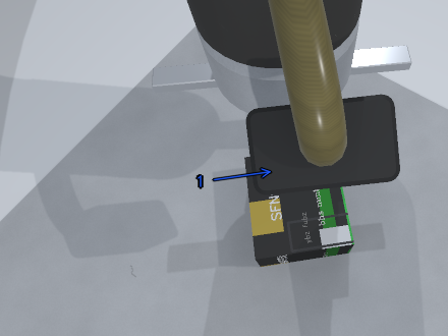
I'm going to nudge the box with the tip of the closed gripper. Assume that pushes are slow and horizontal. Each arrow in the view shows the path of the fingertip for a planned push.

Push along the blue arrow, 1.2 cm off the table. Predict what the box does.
It slides, and turns clockwise by about 20° (seen from above).
